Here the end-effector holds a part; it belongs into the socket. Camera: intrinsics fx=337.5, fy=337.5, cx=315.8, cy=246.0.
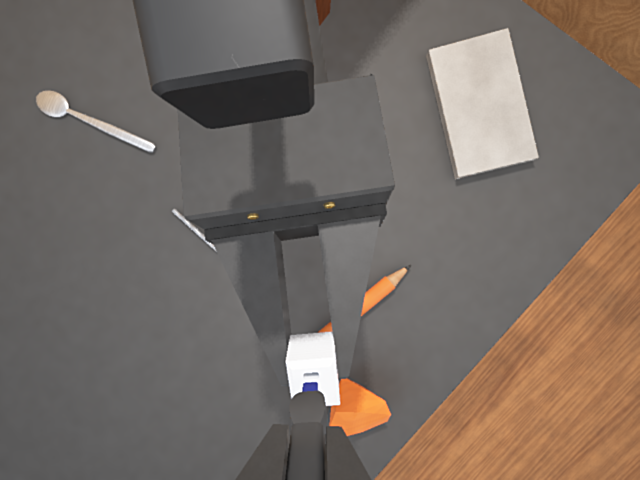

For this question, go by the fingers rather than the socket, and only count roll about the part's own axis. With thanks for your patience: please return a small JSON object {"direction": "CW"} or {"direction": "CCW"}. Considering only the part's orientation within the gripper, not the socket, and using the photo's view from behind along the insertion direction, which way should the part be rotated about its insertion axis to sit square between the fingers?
{"direction": "CW"}

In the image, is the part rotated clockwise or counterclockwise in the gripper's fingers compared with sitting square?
counterclockwise
